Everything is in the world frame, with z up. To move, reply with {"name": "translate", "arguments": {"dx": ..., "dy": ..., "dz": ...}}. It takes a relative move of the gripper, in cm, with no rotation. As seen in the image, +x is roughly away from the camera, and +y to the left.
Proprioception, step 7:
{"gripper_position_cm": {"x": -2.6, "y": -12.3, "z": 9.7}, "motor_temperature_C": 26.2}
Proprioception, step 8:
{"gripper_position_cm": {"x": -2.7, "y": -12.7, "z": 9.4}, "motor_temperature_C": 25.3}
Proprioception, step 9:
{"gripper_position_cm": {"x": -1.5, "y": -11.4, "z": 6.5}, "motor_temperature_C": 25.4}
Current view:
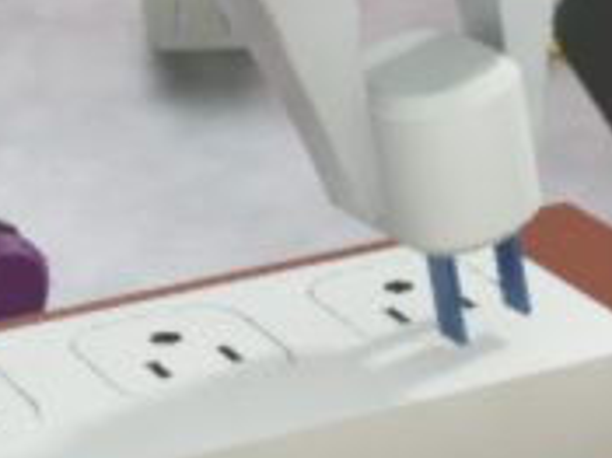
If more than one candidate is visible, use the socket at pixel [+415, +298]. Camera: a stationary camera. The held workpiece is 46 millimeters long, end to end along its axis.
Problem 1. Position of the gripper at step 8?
{"x": -2.7, "y": -12.7, "z": 9.4}
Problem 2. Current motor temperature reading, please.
25.4 C
